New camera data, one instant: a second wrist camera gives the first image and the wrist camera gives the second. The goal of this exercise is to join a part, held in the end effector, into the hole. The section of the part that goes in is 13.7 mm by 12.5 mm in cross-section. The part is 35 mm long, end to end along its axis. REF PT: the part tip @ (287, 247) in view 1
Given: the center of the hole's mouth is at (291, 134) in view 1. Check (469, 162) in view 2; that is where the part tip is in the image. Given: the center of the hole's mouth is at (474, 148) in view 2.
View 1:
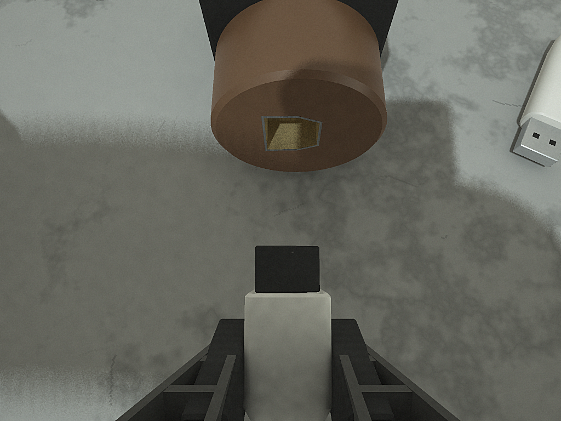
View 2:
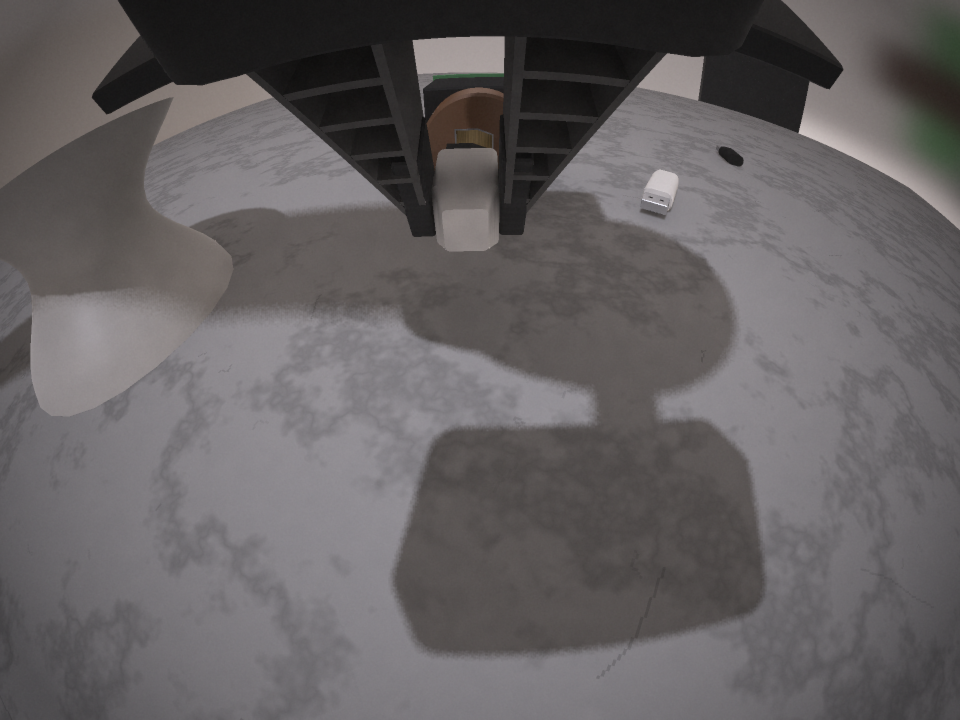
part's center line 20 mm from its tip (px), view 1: (287, 346)
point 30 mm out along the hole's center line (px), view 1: (293, 252)
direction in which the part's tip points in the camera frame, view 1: [0.00, -0.99, 0.15]
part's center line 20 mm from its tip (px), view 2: (467, 197)
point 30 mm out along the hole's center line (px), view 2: (473, 171)
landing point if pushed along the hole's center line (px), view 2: (470, 140)
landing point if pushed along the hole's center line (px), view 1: (286, 127)
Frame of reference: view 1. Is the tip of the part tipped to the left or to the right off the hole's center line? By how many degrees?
1° right
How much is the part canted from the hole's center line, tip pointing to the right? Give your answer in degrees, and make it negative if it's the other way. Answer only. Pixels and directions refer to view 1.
+1
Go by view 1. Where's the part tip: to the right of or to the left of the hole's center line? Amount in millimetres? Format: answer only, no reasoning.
1.2 mm left
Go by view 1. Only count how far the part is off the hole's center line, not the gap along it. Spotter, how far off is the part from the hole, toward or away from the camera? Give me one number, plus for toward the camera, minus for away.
+2.9 mm
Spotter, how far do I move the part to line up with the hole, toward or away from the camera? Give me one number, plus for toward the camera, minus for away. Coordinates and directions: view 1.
-2.9 mm
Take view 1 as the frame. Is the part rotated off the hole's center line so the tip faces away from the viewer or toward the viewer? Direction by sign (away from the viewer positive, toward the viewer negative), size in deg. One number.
-12
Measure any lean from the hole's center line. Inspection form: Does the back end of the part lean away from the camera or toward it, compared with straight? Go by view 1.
The back end leans 12° away from the camera.
